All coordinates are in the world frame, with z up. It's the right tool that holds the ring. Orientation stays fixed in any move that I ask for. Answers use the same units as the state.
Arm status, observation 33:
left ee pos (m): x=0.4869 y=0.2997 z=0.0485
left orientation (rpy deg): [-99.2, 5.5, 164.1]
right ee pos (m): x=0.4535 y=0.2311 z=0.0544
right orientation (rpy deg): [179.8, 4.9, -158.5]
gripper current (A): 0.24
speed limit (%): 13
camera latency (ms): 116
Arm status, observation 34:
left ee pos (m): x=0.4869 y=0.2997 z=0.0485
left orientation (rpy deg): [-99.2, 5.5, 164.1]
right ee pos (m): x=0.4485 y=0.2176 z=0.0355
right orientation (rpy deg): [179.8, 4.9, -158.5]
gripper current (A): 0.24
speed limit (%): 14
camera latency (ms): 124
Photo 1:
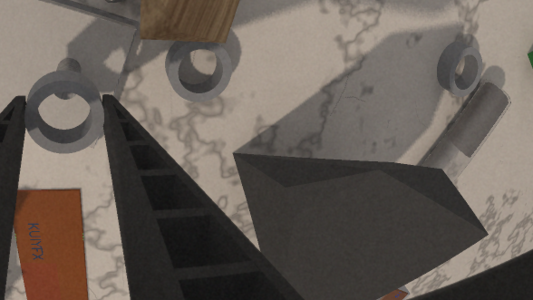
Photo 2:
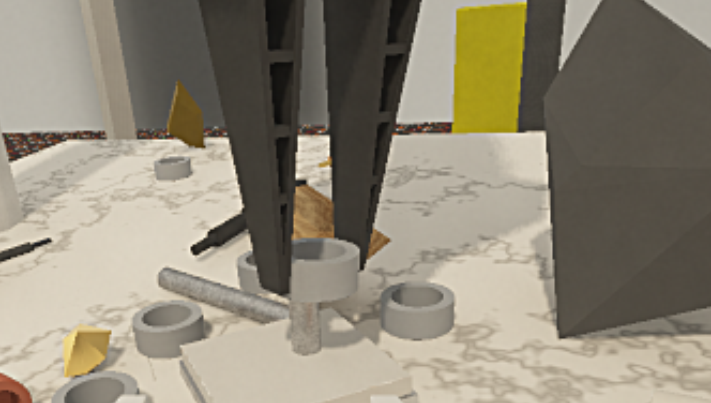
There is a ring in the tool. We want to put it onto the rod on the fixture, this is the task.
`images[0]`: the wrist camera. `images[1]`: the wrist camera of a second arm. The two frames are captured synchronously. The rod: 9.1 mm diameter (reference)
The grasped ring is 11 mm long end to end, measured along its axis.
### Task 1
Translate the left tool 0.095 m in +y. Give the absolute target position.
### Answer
x=0.4869 y=0.3947 z=0.0485

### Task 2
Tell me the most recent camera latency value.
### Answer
124 ms
